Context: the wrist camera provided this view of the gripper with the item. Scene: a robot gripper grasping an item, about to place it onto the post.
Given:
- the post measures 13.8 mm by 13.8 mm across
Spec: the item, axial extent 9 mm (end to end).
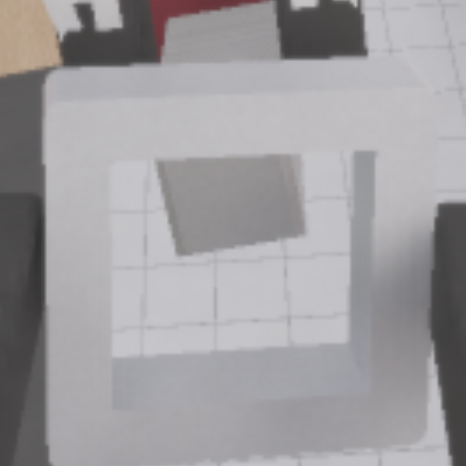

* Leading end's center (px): x=230, y=236
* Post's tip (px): x=229, y=194

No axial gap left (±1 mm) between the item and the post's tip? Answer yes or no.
No
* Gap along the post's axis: 9.7 mm
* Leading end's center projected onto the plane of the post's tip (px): x=232, y=183
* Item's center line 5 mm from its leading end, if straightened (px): x=229, y=266

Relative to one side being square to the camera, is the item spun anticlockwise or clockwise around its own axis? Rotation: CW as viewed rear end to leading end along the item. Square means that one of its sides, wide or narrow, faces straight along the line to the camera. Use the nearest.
Clockwise

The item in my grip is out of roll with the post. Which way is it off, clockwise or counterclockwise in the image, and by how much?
Clockwise, by 12°.

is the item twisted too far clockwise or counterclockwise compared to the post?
clockwise

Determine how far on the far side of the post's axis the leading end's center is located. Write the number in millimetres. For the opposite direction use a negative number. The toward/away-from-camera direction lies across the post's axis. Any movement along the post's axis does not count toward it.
-1.3

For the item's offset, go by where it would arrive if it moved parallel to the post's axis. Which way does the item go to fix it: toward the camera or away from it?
Away from the camera, 1.3 mm.

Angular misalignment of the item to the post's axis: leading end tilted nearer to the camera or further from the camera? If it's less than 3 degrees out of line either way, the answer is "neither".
Further

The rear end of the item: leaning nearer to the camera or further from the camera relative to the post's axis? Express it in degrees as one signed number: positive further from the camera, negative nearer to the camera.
-7

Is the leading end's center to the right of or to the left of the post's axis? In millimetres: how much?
Right, 0.3 mm

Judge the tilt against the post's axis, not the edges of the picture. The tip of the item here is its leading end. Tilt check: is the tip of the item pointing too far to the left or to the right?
left

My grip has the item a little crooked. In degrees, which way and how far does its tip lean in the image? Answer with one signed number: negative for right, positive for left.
8°
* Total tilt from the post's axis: 11 degrees
